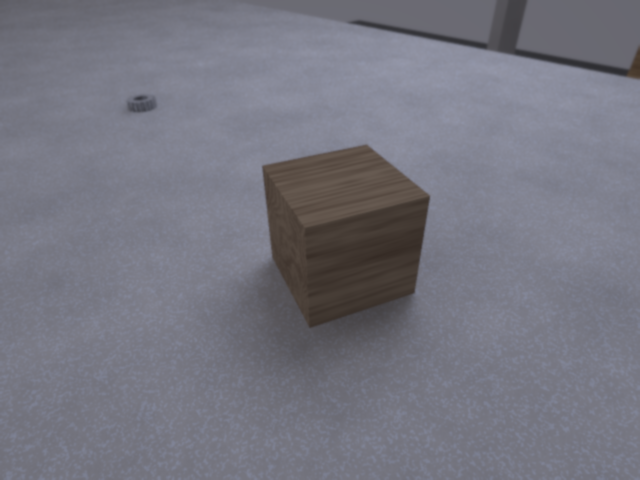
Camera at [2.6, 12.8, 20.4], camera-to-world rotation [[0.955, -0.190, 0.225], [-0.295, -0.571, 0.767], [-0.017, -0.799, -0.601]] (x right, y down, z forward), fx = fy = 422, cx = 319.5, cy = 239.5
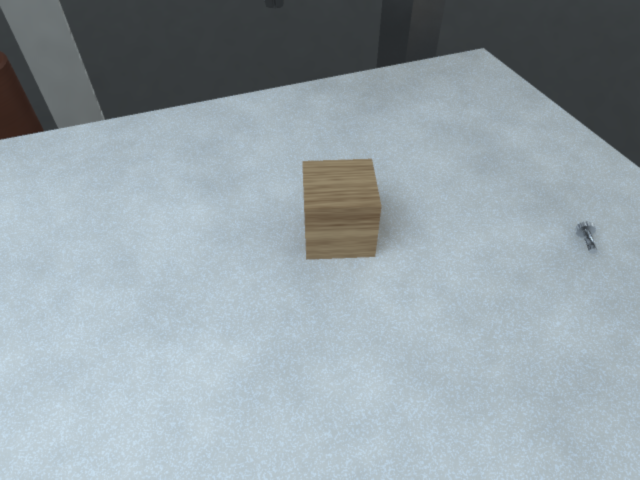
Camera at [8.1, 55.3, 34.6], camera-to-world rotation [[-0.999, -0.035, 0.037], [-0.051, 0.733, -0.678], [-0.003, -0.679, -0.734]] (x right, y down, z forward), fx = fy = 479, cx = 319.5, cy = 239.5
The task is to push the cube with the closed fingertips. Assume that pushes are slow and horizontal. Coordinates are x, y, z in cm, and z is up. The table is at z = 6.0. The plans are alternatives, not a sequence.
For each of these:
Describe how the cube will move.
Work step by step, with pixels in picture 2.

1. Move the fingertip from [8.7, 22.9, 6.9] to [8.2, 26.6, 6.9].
Center of mass: [339, 209]
Path: [332, 183] to [336, 212]
The line of the push goes through the center of mass.
That leaves almost no lever to turn it.
Answer: It slides along with almost no turn.

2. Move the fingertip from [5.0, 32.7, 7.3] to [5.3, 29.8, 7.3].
Center of mass: [339, 209]
Path: [378, 268] to [373, 238]
Looking along the push, its line passes 2.6 cm right of the center of mass.
Pushing on the right turns it counterclockwise.
Answer: It slides, and turns counterclockwise by about 15° (seen from above).

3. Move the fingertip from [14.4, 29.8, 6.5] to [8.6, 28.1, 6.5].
Center of mass: [339, 209]
Path: [257, 241] to [331, 229]
Looking along the push, its line passes 0.1 cm left of the center of mass.
That leaves almost no lever to turn it.
Answer: It slides along with almost no turn.
